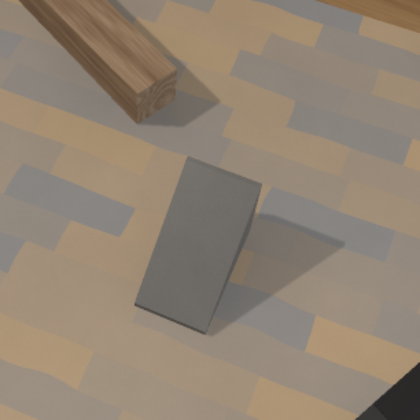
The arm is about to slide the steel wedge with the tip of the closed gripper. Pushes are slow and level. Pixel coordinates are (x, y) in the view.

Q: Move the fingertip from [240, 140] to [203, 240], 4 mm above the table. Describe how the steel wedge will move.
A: It slides along with almost no turn.
